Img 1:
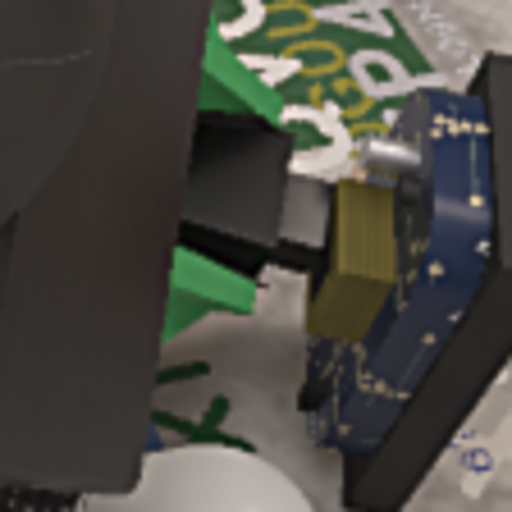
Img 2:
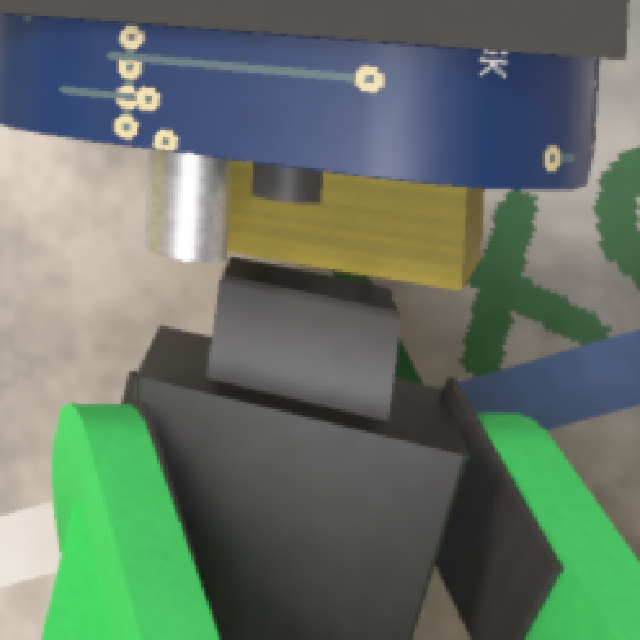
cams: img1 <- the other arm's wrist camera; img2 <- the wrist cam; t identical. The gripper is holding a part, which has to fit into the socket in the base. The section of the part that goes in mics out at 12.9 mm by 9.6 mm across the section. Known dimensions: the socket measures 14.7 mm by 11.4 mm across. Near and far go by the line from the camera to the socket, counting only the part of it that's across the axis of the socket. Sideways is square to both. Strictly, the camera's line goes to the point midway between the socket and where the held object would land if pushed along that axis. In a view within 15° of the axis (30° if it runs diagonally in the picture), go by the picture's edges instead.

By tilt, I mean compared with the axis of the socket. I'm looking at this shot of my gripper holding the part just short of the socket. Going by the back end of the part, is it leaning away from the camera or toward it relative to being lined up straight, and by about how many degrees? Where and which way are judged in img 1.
Away from the camera, 2.4°
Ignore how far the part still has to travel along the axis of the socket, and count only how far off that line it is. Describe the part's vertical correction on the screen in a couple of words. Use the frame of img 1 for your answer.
Move it down
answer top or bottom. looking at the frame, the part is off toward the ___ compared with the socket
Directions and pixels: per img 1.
top
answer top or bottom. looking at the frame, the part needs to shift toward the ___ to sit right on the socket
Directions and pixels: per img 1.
bottom
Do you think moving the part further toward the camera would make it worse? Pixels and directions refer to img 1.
Yes
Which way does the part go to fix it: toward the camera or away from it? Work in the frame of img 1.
Away from the camera, 3.5 mm.
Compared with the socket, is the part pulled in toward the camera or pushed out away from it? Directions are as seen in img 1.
Pulled in
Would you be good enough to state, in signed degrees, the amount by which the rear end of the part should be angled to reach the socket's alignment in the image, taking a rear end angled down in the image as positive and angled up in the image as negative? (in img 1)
+3.0°
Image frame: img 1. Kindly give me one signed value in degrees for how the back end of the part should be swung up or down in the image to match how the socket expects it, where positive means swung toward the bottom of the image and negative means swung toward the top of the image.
+3.0°
